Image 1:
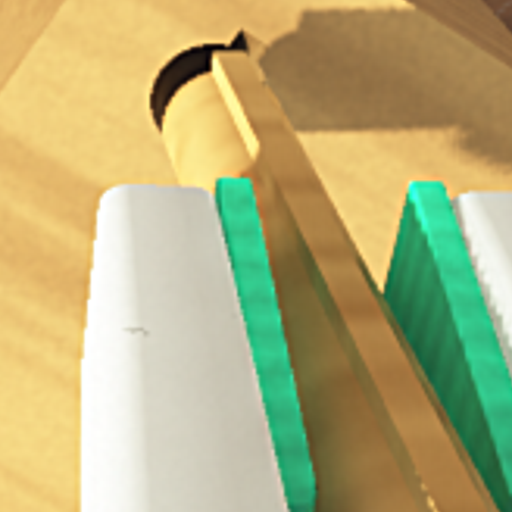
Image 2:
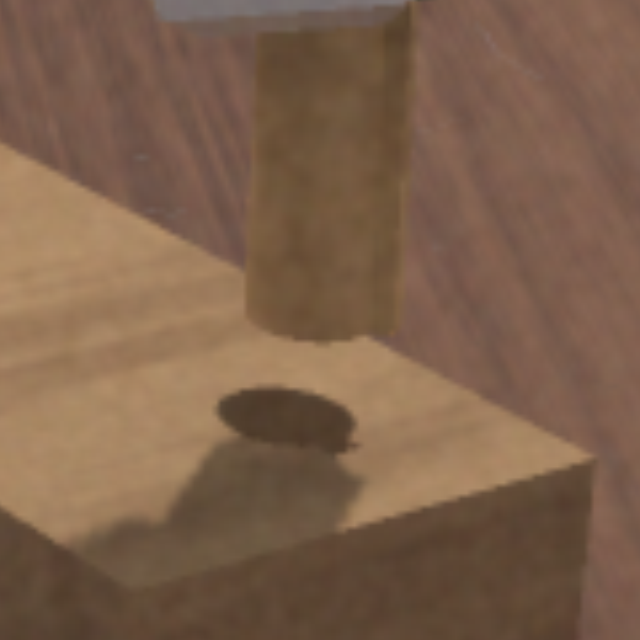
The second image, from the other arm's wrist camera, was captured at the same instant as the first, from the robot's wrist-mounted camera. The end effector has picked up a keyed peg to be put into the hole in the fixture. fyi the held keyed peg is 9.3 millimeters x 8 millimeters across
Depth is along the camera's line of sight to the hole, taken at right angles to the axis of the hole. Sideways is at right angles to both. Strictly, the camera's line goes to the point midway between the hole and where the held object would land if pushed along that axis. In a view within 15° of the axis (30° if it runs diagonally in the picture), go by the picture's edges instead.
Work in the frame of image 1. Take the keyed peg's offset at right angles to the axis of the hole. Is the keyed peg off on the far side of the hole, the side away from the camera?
No

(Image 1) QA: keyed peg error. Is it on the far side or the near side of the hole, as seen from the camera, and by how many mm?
Near side, 1 mm

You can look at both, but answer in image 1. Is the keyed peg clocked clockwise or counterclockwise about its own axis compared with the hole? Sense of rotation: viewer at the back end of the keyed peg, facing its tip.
Counterclockwise

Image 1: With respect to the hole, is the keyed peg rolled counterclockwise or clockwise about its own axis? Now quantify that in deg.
Counterclockwise, 31°

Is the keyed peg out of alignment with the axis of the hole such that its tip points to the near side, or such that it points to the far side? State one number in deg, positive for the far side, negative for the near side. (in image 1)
-2

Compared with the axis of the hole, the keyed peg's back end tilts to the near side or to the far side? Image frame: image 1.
Far side

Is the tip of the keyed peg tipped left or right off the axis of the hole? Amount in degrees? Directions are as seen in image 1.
Left, 1°
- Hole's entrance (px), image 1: (209, 99)
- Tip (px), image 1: (222, 124)
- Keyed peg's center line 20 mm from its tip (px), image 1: (290, 276)
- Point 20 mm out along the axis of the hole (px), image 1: (260, 228)
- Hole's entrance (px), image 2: (285, 416)
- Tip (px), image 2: (311, 314)
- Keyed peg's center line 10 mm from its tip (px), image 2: (319, 159)
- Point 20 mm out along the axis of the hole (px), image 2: (312, 105)
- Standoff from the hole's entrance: 7 mm
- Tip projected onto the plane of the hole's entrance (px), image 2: (302, 418)
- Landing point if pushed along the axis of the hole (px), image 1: (206, 86)
